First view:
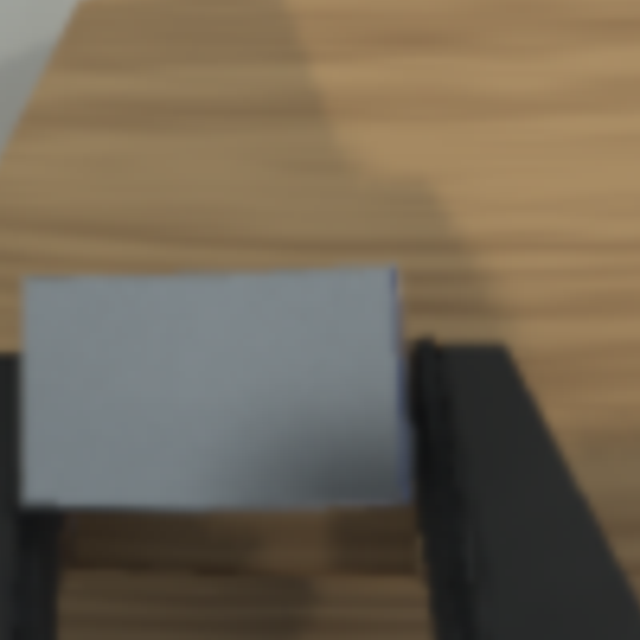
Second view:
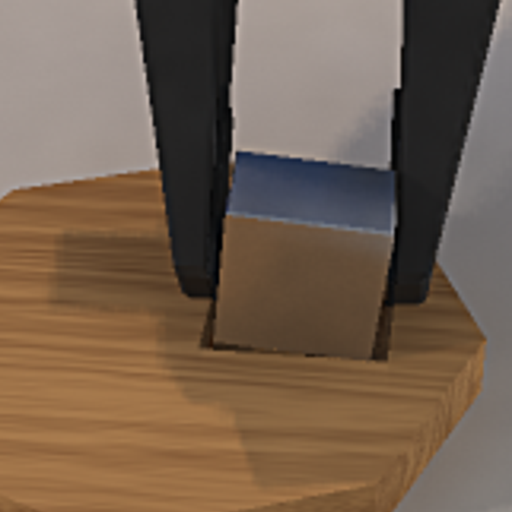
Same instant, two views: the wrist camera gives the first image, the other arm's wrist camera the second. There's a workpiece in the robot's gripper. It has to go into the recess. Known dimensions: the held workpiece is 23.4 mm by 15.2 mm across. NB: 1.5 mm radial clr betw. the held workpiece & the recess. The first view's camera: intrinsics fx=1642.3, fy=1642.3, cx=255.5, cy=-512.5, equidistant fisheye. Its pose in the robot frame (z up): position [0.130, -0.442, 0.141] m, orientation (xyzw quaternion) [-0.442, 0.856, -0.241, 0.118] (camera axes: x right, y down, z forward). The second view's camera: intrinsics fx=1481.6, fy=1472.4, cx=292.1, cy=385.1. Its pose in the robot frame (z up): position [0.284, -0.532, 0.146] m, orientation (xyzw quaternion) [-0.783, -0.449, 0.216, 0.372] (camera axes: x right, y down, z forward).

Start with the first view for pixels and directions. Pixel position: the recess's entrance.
(247, 464)
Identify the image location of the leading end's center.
(253, 414)
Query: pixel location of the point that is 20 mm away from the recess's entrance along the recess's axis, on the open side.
(249, 479)
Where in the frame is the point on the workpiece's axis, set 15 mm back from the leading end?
(228, 401)
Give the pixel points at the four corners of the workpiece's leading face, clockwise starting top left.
(98, 321), (405, 310), (415, 504), (99, 512)
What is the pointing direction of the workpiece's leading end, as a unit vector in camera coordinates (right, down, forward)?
[0.11, 0.58, 0.81]
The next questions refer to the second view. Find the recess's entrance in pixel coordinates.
(299, 315)
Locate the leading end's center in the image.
(294, 320)
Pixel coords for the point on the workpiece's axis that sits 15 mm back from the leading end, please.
(305, 243)
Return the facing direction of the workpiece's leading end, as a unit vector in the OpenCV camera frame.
[-0.11, 0.71, 0.69]
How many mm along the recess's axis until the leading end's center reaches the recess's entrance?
2.1 mm
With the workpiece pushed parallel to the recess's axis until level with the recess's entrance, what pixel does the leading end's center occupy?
(294, 330)
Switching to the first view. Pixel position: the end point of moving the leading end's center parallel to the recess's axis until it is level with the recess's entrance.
(253, 413)
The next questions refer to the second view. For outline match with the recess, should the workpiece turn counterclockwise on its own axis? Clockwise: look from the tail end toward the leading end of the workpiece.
No
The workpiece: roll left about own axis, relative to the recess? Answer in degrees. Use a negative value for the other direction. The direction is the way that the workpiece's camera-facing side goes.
-3
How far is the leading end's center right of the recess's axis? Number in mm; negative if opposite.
-0.8
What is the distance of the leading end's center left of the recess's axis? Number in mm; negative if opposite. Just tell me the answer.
0.8
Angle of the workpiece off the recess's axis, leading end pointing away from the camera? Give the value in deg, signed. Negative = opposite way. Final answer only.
5
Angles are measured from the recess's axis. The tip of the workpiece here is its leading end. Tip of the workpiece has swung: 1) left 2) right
1
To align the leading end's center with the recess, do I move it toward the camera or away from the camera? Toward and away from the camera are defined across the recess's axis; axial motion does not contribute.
Away
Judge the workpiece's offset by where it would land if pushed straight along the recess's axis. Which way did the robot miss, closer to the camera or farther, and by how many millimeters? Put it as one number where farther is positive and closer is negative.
-4.0 mm
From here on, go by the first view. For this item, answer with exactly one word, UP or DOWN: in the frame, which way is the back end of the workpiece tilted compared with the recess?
UP
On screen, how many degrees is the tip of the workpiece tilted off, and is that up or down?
5°, down
